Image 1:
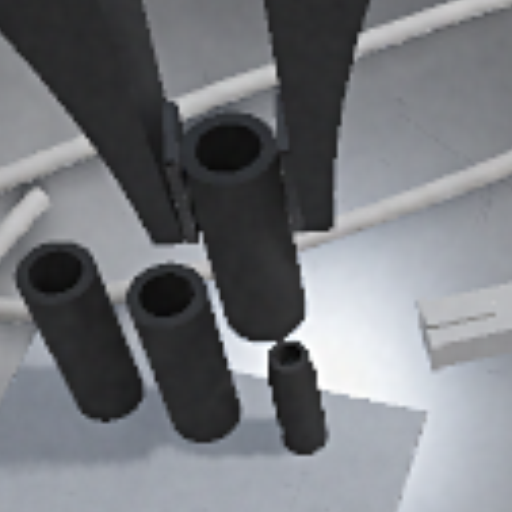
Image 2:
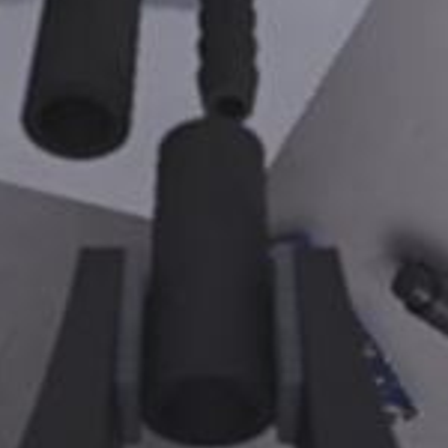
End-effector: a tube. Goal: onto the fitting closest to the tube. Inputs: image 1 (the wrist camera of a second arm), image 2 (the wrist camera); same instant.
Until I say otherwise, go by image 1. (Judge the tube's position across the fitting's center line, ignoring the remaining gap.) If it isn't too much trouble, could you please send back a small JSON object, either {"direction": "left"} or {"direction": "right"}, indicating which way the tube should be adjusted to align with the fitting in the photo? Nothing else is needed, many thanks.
{"direction": "right"}
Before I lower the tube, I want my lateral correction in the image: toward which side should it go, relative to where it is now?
The right.
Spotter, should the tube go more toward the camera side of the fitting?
Yes
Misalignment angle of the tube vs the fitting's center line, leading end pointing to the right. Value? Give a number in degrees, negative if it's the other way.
0
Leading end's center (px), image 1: (266, 311)
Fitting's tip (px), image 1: (288, 355)
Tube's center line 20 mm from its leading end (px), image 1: (248, 235)
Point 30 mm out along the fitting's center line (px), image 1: (265, 248)
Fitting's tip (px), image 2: (228, 107)
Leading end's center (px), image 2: (211, 153)
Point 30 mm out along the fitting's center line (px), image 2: (230, 272)
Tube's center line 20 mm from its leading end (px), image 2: (209, 270)
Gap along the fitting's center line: 11.2 mm
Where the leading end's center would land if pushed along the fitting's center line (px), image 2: (211, 98)
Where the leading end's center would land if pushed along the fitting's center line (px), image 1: (274, 348)
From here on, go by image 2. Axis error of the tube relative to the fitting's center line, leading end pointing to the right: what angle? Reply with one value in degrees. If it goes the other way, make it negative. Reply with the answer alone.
0
